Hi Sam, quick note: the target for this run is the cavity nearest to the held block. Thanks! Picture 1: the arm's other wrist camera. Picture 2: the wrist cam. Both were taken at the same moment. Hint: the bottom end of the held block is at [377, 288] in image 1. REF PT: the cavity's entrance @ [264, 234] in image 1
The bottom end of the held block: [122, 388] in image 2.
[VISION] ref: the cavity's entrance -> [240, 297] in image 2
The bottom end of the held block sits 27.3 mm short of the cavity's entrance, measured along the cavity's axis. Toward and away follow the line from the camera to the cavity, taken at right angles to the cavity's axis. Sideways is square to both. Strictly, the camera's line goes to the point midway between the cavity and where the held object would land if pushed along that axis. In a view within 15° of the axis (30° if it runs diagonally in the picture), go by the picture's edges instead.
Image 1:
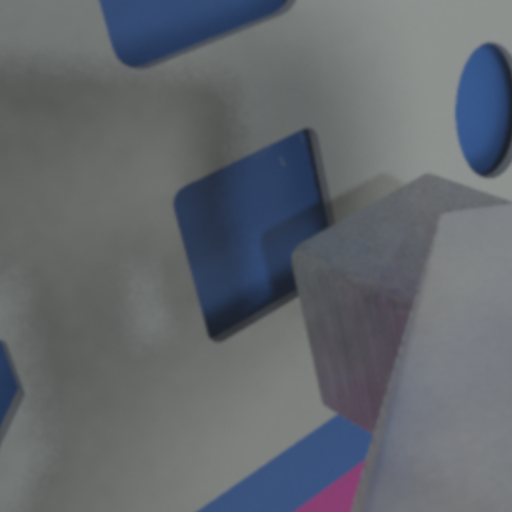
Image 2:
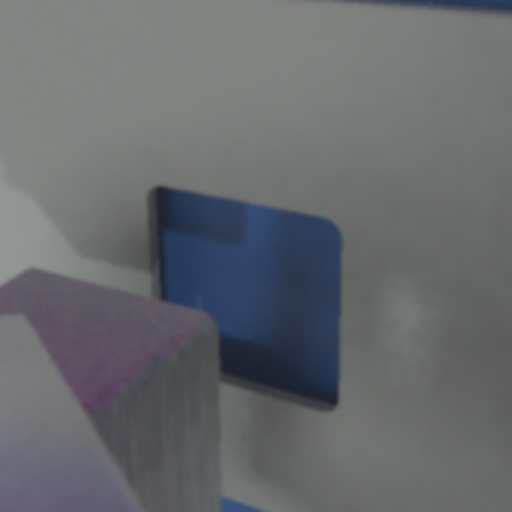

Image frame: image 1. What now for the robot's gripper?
It's lined up and straight, so push it straight in.
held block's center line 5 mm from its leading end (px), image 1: [401, 299]
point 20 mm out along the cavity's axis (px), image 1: [344, 270]
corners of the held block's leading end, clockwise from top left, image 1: [290, 250], [429, 172], [451, 319], [324, 406]
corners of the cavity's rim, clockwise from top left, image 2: [146, 182], [342, 220], [338, 416], [155, 362]
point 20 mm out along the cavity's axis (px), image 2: [156, 364]
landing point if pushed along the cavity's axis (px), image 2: [240, 295]
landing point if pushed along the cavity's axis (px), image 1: [264, 236]
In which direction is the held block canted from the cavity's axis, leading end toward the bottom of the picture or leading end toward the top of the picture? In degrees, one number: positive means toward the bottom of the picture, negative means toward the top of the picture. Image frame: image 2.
1
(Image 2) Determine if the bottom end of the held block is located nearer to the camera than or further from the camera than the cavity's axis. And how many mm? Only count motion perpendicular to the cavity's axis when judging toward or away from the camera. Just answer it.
0 mm
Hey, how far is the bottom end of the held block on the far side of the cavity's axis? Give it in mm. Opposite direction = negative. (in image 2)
0
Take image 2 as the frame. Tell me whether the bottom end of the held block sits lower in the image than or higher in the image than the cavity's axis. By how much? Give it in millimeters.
0 mm
